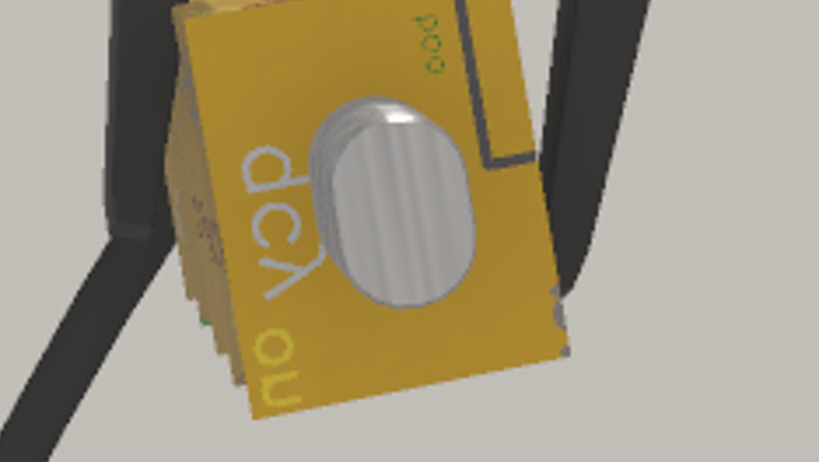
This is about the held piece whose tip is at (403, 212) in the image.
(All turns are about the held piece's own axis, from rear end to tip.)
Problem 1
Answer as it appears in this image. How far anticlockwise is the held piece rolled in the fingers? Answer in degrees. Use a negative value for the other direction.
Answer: 19

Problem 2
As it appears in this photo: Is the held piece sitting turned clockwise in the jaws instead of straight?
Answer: no
